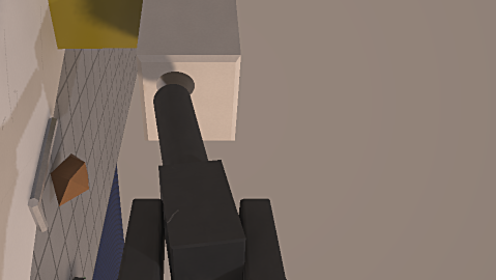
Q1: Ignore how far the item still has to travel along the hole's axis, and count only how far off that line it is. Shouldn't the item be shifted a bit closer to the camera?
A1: No
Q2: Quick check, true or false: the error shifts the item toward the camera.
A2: True
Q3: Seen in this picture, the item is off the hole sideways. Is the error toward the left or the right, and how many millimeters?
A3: Toward the left, 1.1 mm
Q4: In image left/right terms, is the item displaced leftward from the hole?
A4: Yes
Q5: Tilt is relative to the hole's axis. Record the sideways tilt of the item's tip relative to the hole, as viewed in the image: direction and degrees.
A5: Left, 7°
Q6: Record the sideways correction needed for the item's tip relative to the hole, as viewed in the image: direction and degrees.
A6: Right, 7°
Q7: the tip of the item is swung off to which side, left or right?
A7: left
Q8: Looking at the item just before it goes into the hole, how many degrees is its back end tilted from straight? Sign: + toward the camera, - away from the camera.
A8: +17°
